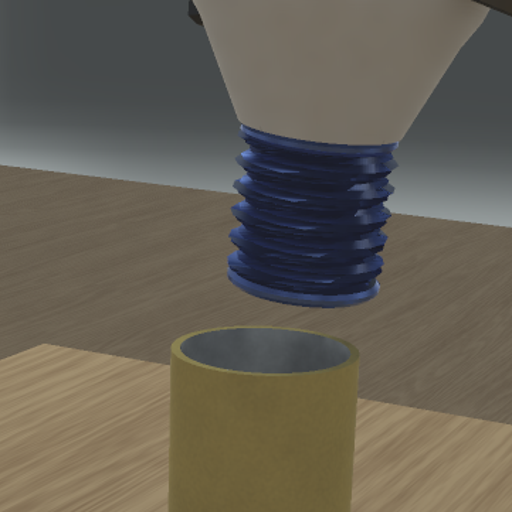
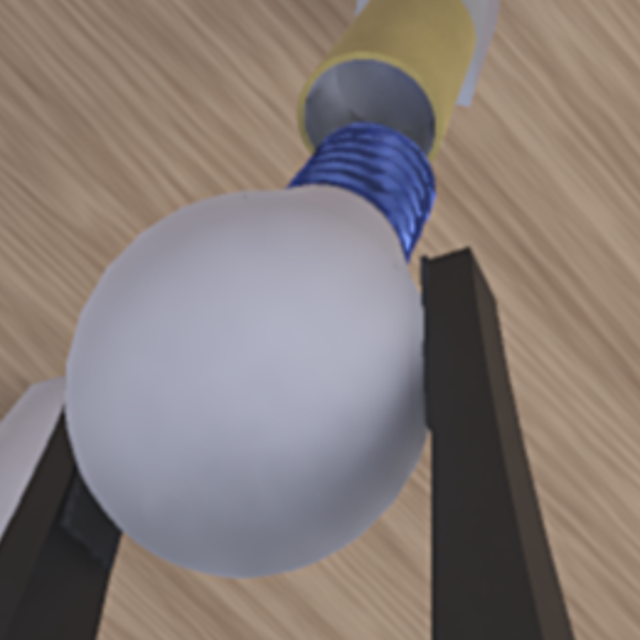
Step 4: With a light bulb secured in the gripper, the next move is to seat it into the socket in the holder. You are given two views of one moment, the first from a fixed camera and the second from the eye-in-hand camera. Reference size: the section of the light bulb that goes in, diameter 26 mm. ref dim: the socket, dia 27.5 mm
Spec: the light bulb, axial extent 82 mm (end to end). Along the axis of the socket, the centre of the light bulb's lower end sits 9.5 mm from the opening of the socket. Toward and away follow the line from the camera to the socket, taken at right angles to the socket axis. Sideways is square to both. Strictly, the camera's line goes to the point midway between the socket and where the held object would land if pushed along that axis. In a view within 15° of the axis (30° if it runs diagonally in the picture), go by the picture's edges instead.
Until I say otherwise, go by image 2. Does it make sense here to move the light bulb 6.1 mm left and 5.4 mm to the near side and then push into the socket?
Not yet. Swing the light bulb's back end 3° right and 4° to the near side, pivoting on its leading end. Then make that move, and push it straight in.
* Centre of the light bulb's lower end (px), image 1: [302, 285]
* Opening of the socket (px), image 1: [265, 349]
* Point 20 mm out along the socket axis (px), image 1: [270, 226]
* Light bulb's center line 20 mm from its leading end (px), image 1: [316, 164]
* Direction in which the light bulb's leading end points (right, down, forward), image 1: [-0.12, 0.92, 0.36]
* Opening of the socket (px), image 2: [369, 122]
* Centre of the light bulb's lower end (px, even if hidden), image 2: [375, 178]
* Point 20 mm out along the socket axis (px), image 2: [344, 166]
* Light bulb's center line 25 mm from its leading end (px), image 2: [332, 248]
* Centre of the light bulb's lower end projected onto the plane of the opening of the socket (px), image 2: [385, 157]
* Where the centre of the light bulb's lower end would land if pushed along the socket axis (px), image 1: [300, 341]
